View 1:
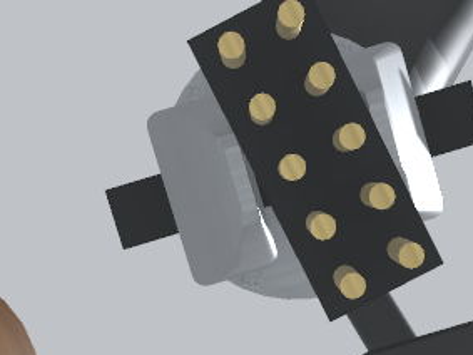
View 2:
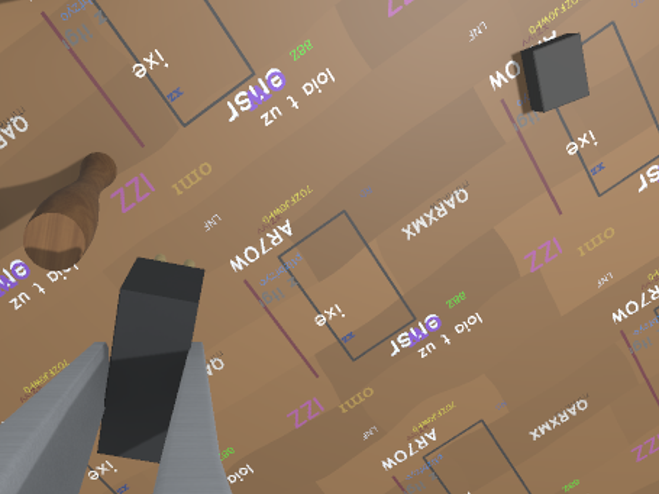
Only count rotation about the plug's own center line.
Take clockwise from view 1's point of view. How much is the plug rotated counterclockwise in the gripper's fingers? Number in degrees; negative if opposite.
+11
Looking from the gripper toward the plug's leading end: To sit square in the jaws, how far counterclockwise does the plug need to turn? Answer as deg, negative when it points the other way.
+11
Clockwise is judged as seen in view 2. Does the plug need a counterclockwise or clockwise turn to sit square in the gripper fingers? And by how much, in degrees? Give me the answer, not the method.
Counterclockwise, 11°
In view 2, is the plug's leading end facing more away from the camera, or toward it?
Away
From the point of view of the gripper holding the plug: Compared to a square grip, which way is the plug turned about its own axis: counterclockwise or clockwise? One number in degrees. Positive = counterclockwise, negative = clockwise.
-11
